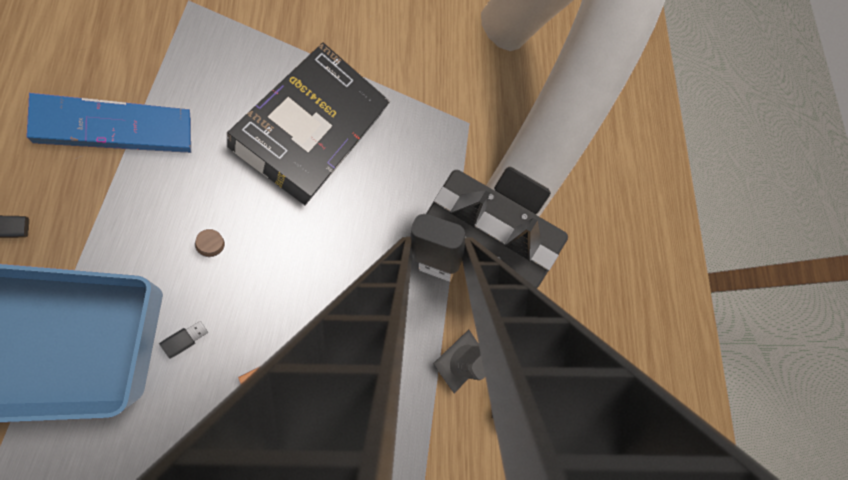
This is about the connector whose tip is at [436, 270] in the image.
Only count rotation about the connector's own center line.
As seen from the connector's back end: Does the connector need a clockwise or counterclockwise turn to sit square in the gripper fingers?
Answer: Counterclockwise
